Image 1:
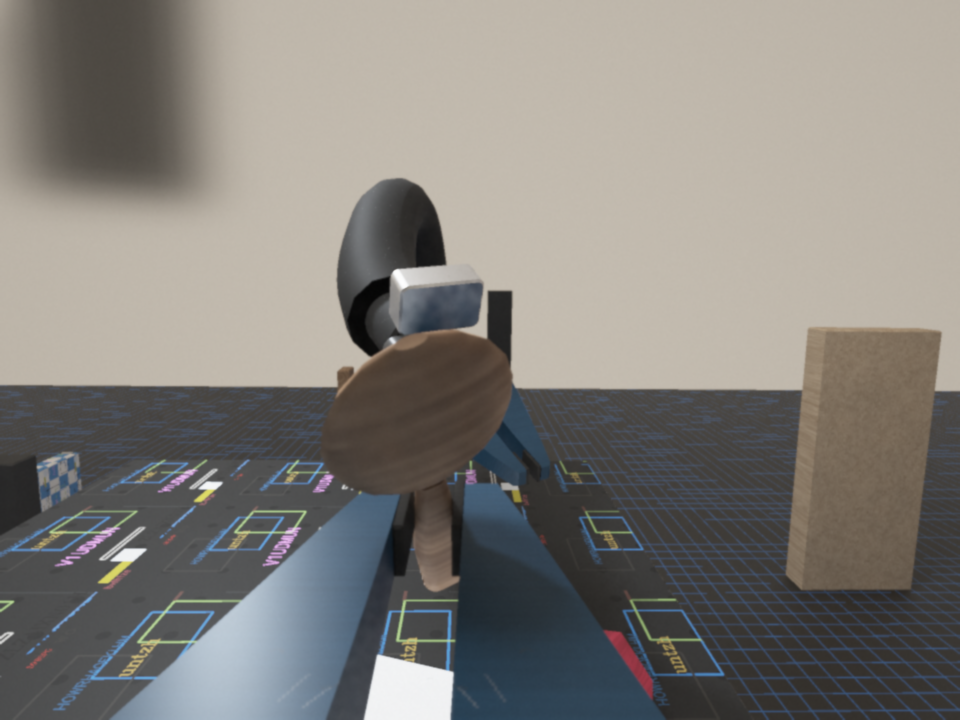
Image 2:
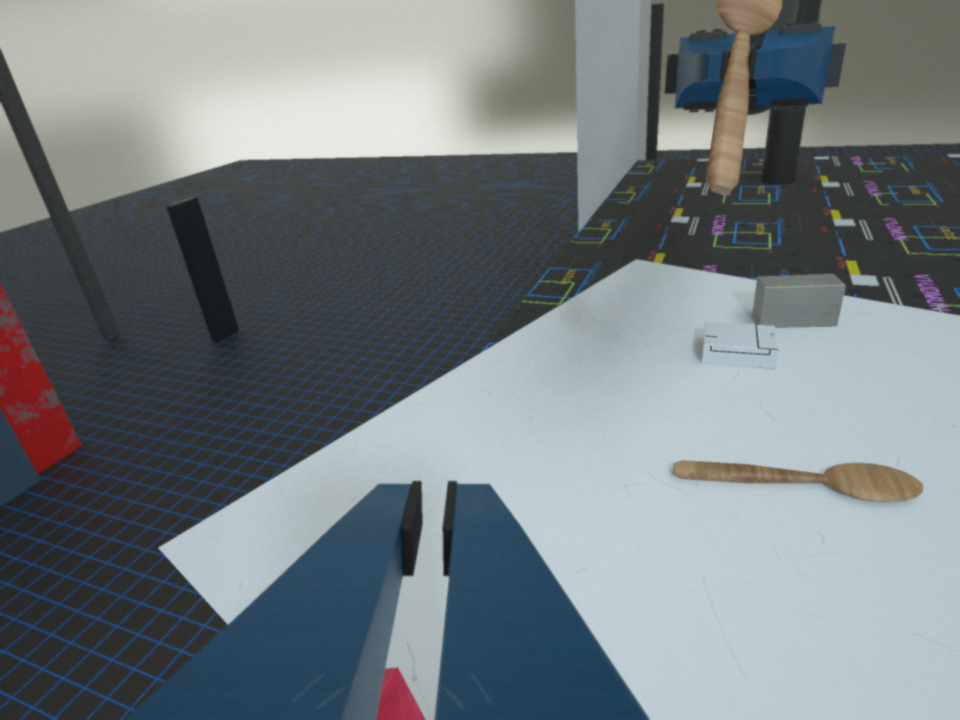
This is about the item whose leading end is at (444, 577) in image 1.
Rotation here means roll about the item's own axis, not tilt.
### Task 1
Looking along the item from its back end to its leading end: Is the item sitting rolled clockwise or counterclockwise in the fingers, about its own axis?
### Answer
Counterclockwise
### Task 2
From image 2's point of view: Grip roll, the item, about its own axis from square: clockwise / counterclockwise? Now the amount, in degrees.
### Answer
26° clockwise
